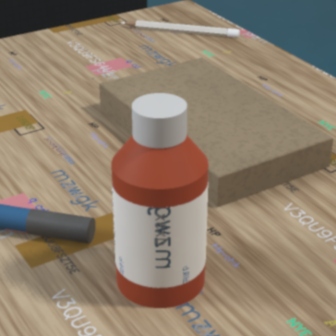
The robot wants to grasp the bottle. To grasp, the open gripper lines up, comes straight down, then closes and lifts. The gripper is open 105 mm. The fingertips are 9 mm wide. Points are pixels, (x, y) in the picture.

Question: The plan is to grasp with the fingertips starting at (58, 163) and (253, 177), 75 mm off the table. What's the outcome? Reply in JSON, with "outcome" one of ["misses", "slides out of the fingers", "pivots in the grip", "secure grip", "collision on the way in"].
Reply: {"outcome": "secure grip"}
